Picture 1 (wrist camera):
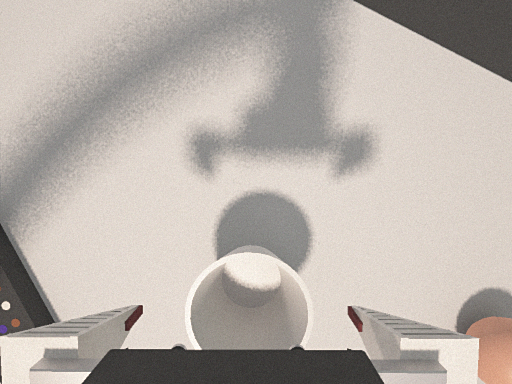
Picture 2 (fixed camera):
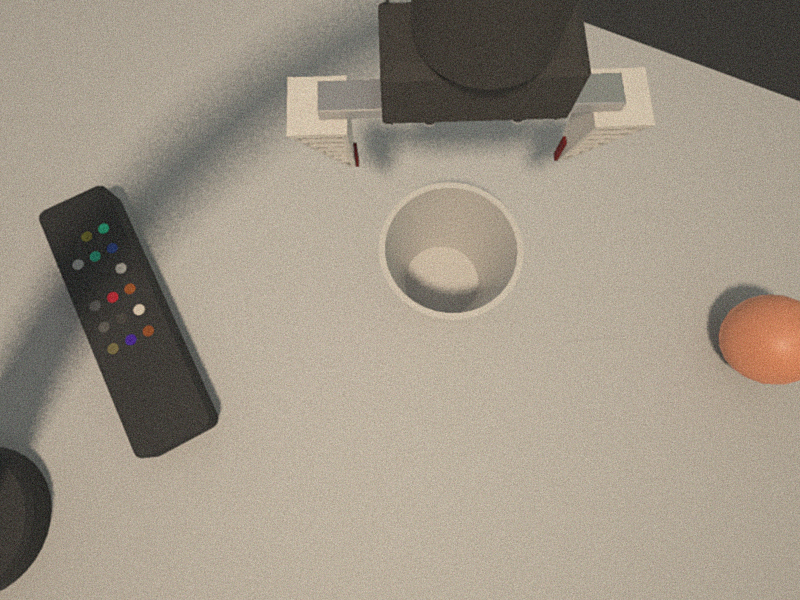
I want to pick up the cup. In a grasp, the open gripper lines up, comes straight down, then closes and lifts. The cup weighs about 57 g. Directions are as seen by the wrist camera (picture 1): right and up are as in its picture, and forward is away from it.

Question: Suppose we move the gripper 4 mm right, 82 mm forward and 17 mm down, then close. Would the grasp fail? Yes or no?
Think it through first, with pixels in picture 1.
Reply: Open fingertips: (190, 288) and (318, 289)
Their height above the table: 40 mm
Way in: clear.
The fingers overlap it by 31 mm from their tips.
Width at the pads: 78 mm
Once gripped, the pads press on it head-on.
Weight: about 57 g
Center of mass: (250, 292), 6 mm horizontally from the middle of where it's gripped
The pads can hold that.
Answer: No

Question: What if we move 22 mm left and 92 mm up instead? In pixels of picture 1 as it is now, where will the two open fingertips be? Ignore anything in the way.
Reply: (95, 111) and (299, 112)

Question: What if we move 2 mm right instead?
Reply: (147, 309) and (351, 309)
